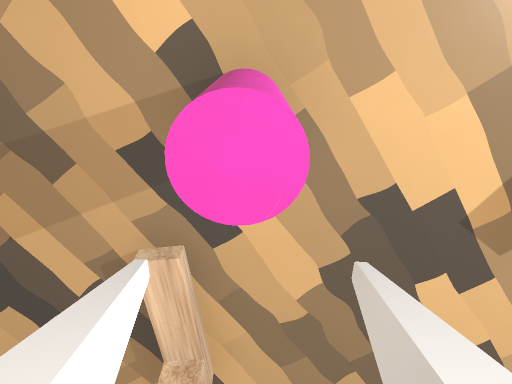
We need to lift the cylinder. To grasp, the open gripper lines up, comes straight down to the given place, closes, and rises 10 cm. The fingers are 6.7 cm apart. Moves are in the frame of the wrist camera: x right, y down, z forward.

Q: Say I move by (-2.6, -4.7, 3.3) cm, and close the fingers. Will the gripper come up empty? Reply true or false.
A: true

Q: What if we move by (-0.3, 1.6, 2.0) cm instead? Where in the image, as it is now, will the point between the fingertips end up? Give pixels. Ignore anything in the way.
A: (244, 297)

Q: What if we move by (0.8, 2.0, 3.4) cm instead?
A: (271, 294)
